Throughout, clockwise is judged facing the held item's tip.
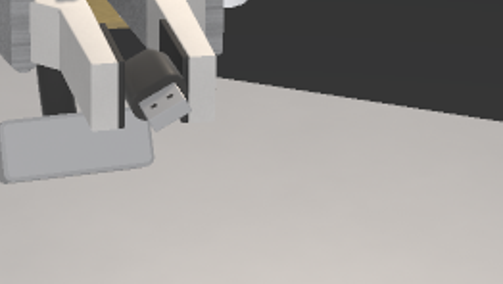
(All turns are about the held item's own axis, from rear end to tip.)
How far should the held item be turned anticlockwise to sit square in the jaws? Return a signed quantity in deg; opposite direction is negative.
-28
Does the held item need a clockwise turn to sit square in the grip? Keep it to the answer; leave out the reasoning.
Yes
